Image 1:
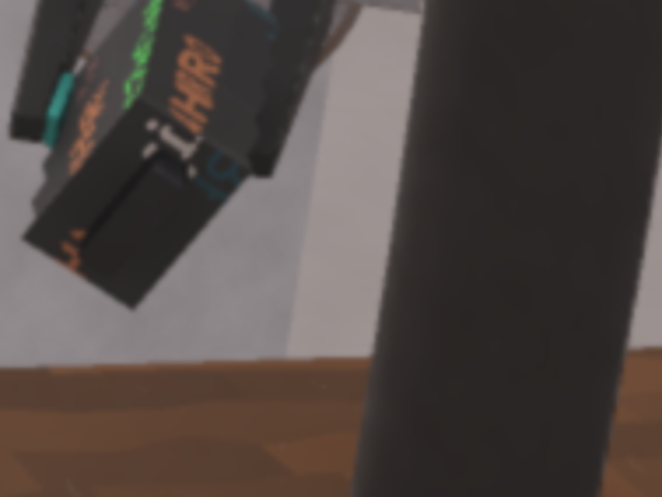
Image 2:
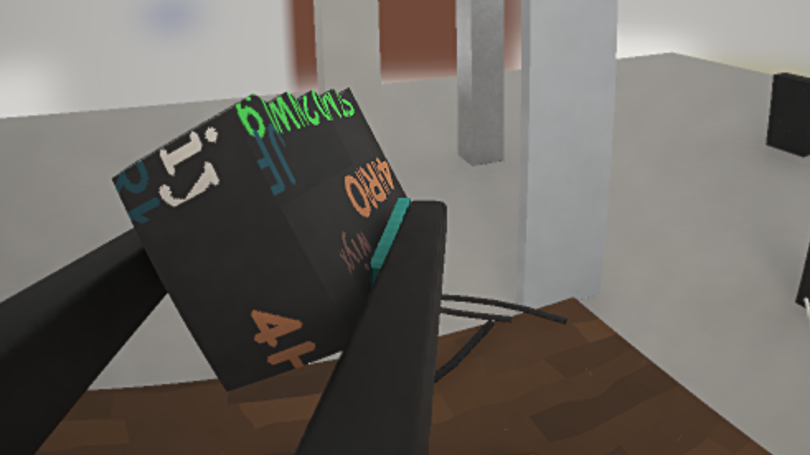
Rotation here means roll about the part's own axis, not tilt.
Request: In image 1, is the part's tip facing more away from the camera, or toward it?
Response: toward
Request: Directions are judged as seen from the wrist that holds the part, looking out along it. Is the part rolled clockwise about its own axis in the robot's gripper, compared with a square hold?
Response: no
